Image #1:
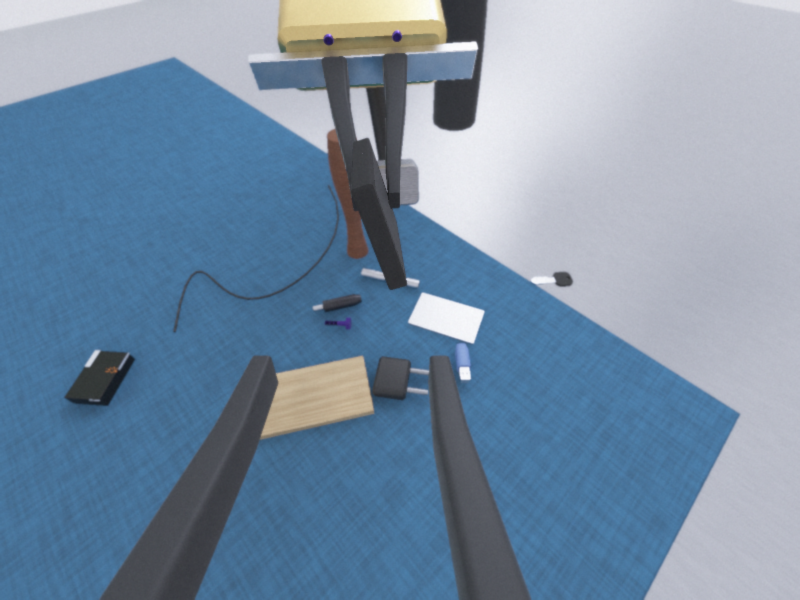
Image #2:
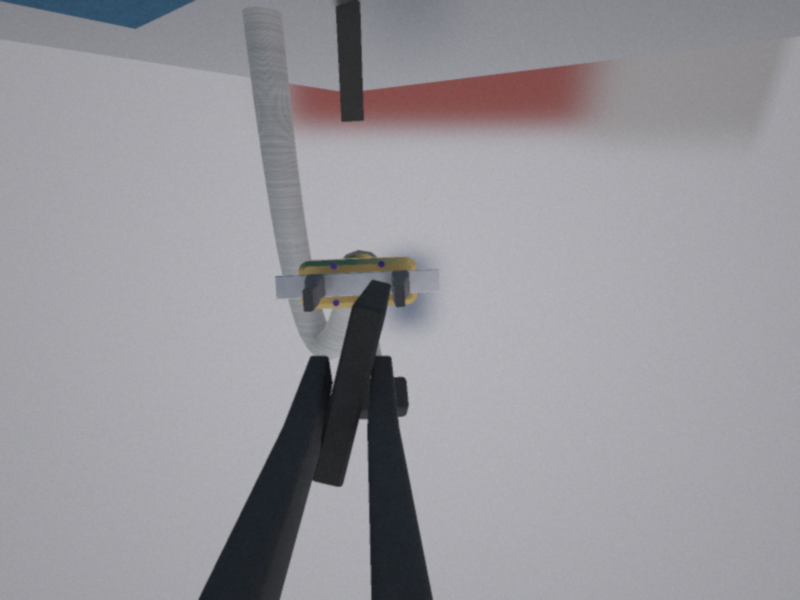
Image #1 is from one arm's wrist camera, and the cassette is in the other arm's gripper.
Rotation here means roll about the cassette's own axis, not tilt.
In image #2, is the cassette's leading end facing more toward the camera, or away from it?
away
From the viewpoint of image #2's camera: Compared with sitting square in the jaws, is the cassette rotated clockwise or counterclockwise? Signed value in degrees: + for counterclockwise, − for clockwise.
-14
